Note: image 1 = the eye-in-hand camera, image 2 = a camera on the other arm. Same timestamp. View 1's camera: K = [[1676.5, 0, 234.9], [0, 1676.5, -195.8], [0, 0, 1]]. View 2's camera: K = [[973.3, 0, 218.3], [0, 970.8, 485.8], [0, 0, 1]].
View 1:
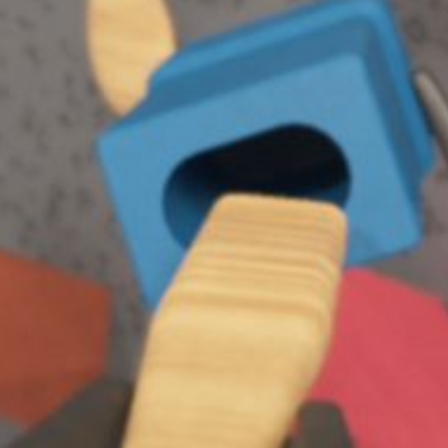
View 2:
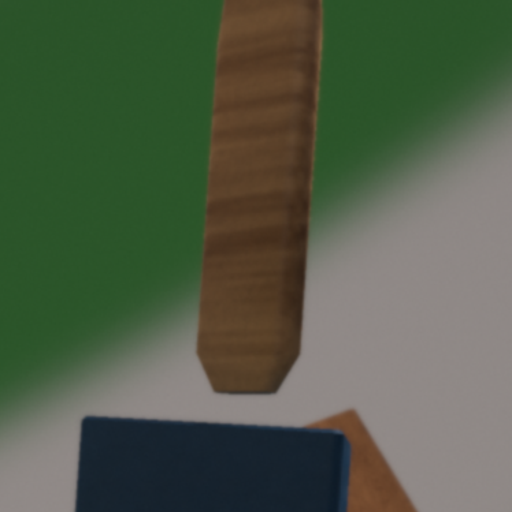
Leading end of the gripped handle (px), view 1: (282,214)
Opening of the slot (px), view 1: (256,191)
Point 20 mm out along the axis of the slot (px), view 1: (231,244)
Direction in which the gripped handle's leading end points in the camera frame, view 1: [0.11, 0.02, 0.99]
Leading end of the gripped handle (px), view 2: (244,392)
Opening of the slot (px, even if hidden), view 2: (224,429)
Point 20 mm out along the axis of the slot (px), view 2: (237,238)
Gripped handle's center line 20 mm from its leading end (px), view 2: (258,197)
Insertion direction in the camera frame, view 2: [-0.07, 1.00, -0.01]
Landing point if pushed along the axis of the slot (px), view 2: (241,429)
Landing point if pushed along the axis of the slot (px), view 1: (286,205)
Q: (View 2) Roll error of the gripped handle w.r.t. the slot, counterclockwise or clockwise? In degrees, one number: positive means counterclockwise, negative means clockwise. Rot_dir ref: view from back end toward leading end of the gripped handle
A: -23
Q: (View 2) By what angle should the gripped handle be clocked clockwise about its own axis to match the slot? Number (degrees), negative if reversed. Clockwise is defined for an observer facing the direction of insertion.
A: -23
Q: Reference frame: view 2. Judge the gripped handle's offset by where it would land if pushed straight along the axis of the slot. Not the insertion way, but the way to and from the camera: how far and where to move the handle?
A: 2.3 mm farther from the camera
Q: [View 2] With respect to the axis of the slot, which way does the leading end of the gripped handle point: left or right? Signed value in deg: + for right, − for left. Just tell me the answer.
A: 0
